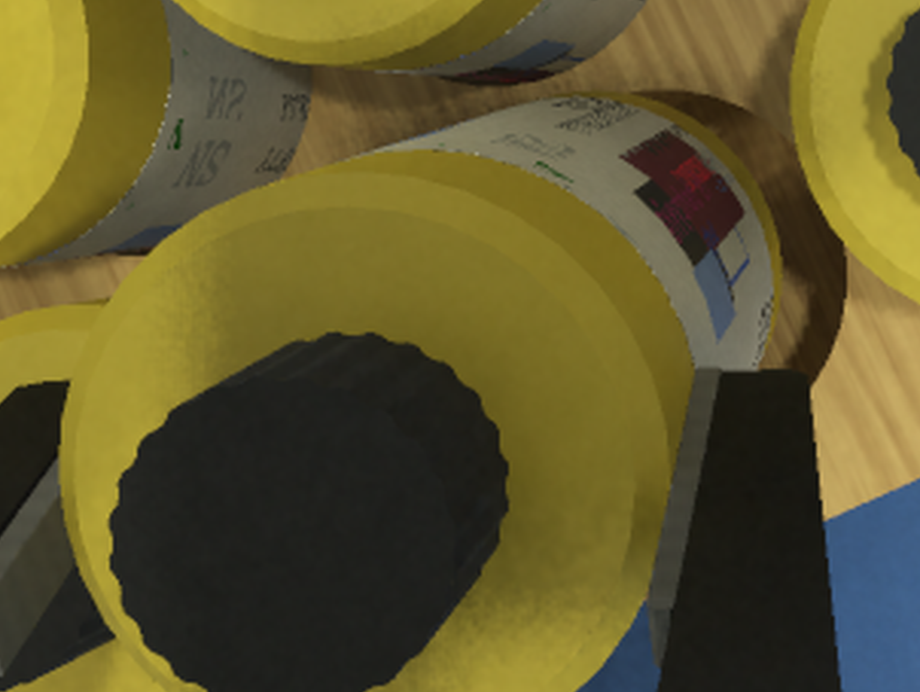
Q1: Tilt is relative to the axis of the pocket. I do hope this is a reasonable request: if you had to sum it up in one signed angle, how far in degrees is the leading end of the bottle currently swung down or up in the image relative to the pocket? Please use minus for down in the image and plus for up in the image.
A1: +6.6°
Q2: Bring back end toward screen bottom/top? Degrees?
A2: Toward screen top, 6.6°
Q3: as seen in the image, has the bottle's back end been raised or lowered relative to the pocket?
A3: it's been lowered.
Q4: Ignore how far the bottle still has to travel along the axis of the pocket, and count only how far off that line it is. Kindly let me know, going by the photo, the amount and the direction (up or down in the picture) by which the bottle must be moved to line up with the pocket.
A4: Down, 2.5 mm
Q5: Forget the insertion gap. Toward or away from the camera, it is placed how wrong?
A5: Too far away from the camera
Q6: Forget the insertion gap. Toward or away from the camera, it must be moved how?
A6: Toward the camera
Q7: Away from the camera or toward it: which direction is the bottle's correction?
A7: Toward the camera.
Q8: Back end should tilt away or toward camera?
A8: away
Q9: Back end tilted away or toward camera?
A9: toward
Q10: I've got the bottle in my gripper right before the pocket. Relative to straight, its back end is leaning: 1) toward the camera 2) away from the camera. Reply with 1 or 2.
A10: 1
